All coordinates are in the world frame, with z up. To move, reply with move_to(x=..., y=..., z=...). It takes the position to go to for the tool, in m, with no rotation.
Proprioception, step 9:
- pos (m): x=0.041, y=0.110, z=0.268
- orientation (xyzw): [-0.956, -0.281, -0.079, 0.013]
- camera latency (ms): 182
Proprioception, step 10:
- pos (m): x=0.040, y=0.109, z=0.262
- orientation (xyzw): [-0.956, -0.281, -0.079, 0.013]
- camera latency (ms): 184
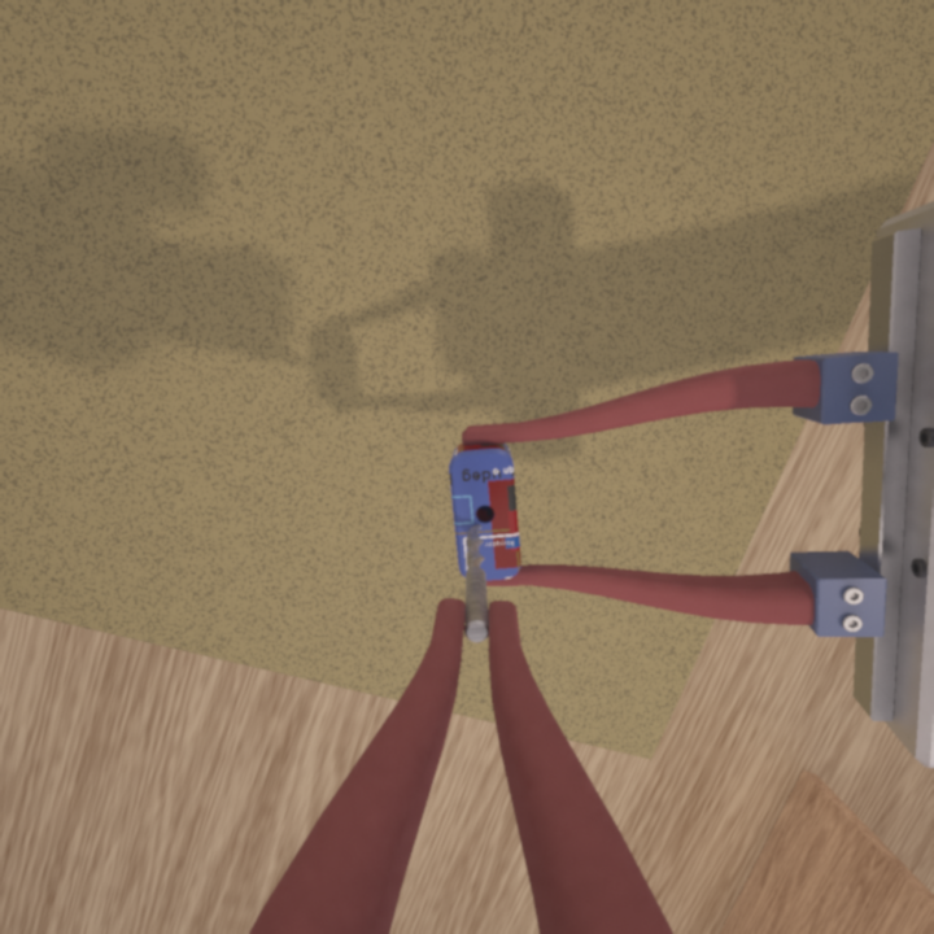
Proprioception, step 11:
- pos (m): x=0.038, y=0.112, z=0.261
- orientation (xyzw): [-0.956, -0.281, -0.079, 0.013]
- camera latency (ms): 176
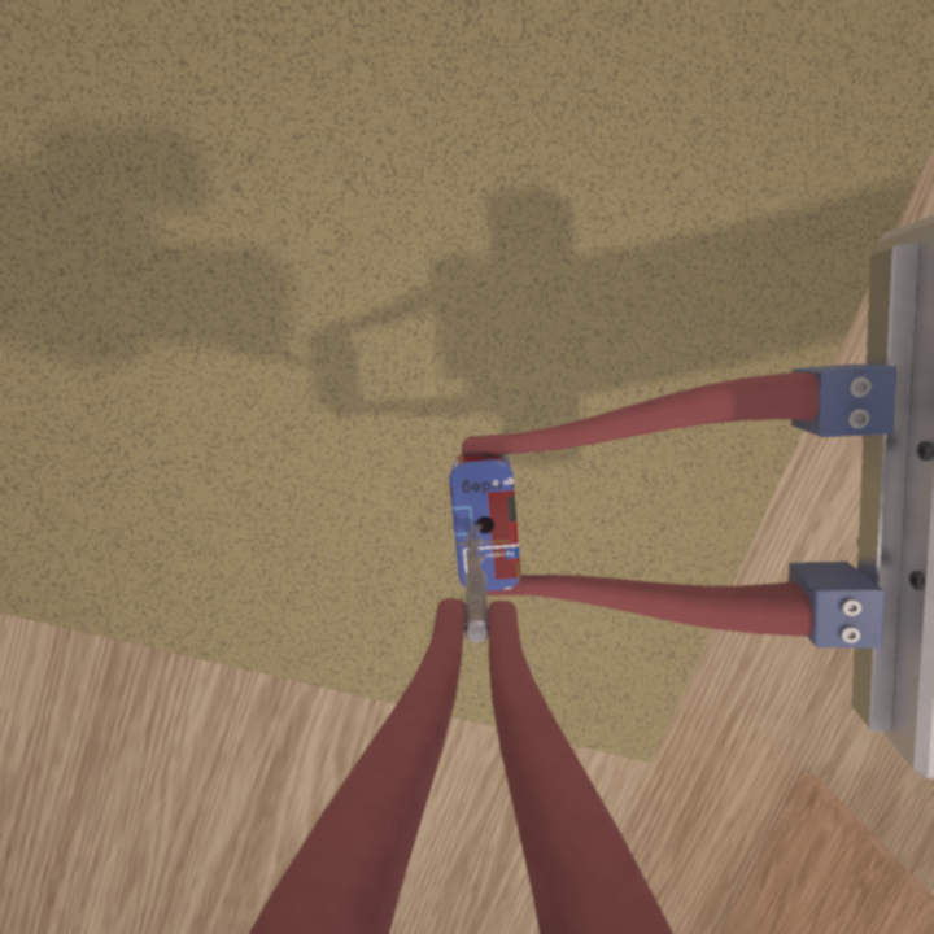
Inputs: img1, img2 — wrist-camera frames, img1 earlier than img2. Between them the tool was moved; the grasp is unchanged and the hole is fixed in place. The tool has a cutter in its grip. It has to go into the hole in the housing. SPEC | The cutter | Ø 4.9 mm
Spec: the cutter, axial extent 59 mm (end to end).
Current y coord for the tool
0.112 m

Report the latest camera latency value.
176 ms

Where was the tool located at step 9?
x=0.041, y=0.110, z=0.268
